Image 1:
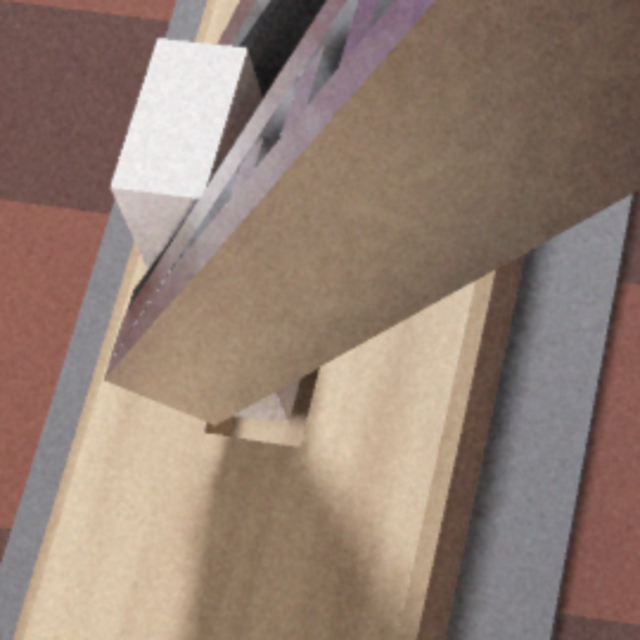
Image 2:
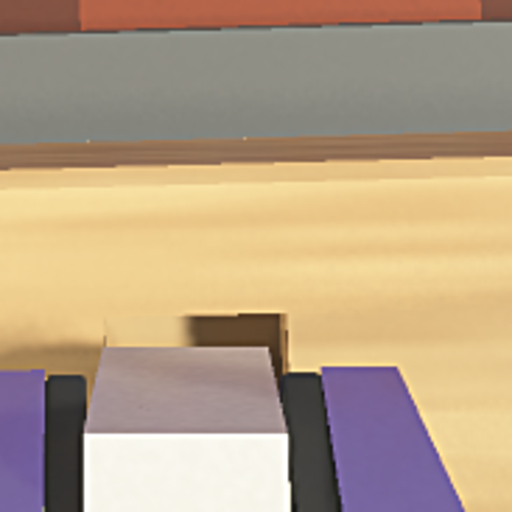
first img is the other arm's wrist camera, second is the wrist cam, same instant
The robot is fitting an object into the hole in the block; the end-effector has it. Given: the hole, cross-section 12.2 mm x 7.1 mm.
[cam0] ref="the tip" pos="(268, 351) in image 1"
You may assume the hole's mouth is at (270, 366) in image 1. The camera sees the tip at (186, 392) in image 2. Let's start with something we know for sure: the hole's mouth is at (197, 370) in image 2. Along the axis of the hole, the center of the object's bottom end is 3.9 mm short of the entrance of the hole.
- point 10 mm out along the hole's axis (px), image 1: (252, 294)
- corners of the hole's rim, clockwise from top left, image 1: (243, 289), (336, 302), (299, 447), (203, 432)
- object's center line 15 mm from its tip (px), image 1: (225, 239)
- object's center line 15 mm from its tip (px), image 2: (186, 438)
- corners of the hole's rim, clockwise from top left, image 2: (103, 317), (286, 312), (291, 425), (107, 429)
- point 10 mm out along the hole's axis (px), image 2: (203, 406)
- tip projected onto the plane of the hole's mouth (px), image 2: (184, 379)
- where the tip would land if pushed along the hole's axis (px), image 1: (275, 378)
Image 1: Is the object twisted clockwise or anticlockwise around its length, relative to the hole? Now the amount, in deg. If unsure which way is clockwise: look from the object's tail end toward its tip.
1° clockwise
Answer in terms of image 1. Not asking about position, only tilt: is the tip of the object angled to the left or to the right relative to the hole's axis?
right
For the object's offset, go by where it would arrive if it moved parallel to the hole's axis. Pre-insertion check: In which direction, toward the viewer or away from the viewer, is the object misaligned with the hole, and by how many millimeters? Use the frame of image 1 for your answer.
Toward the viewer, 1.0 mm
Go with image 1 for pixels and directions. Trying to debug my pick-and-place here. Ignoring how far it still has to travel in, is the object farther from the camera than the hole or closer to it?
Closer
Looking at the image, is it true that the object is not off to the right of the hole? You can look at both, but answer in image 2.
Yes
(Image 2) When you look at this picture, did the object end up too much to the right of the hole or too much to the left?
left
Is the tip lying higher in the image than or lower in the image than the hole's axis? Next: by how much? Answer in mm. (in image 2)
0.5 mm lower
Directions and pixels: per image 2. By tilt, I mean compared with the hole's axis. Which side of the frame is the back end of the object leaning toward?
Left
